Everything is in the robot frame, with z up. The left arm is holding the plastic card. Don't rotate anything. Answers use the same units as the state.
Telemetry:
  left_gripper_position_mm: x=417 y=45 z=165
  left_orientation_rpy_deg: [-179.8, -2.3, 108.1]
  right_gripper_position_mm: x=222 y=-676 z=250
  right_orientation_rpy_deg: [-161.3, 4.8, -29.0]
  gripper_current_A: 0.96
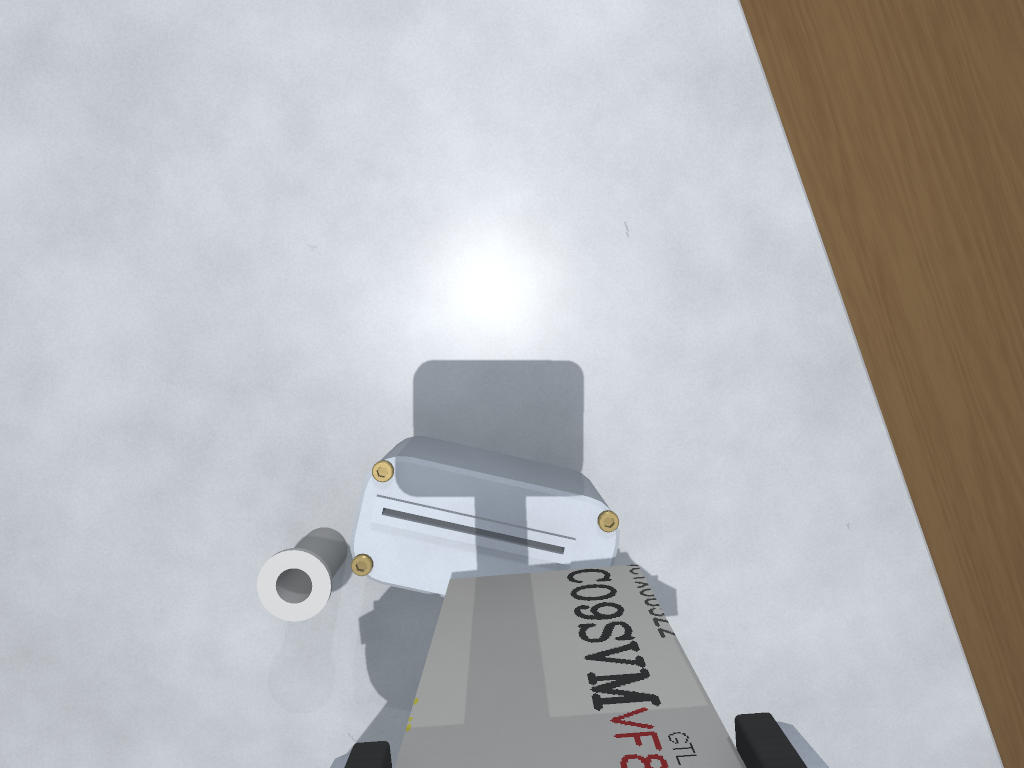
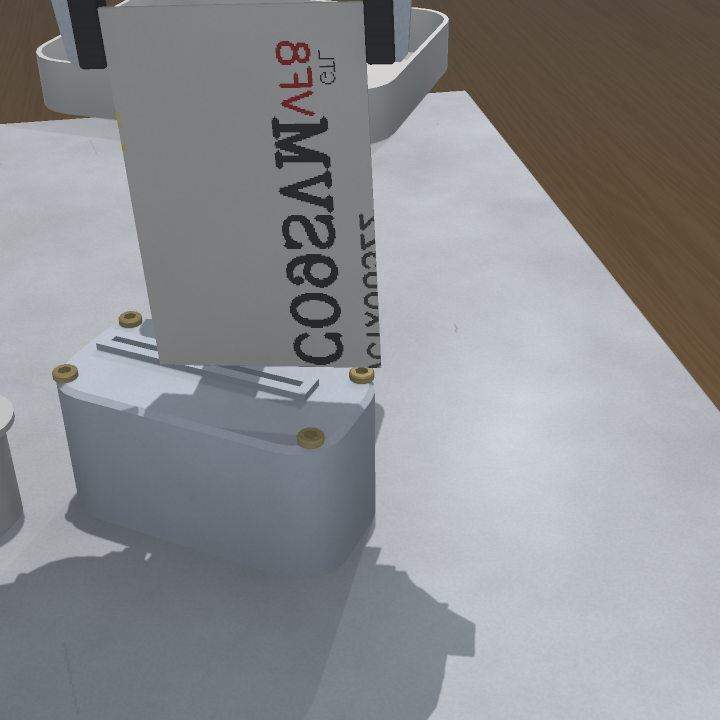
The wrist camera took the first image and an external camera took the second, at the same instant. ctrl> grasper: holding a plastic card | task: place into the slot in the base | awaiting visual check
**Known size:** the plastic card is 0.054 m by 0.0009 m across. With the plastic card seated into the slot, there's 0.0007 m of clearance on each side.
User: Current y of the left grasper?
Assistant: 45
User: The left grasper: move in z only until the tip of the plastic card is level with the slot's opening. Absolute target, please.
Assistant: x=417 y=45 z=158
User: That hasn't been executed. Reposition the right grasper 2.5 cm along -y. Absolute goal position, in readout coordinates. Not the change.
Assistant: x=222 y=-701 z=250
